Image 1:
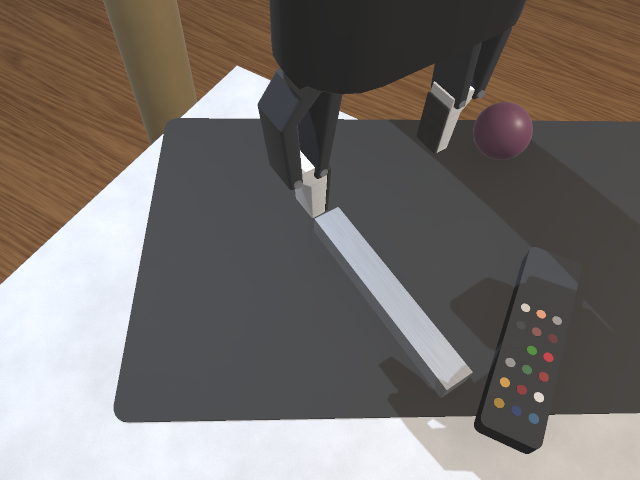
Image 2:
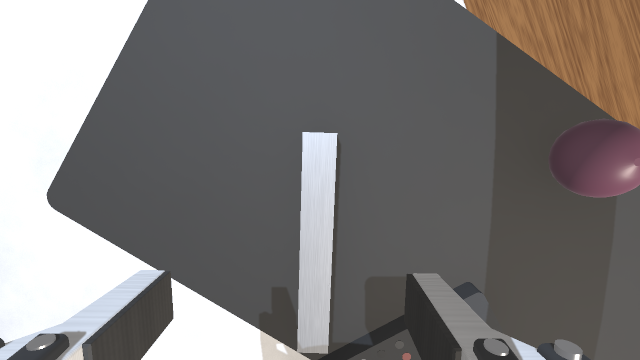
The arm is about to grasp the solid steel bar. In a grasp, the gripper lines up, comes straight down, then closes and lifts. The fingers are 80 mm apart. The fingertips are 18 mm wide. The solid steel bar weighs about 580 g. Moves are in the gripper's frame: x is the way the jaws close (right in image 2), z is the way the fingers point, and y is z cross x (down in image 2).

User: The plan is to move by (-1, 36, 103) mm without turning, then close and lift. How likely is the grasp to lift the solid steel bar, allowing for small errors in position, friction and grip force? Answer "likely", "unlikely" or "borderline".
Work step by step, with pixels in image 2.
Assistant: Open fingertips: (246, 264) and (359, 266)
Their height above the table: 29 mm
Way in: clear.
Between the pads: nothing. They close 11 mm short of it.
Answer: unlikely

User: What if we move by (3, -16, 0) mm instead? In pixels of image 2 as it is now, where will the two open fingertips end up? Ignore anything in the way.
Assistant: (177, 249) and (415, 251)

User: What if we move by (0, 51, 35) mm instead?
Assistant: (214, 353) and (378, 355)

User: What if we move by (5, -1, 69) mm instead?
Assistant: (239, 228) and (379, 230)

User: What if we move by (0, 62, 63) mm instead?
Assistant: (231, 336) and (368, 337)
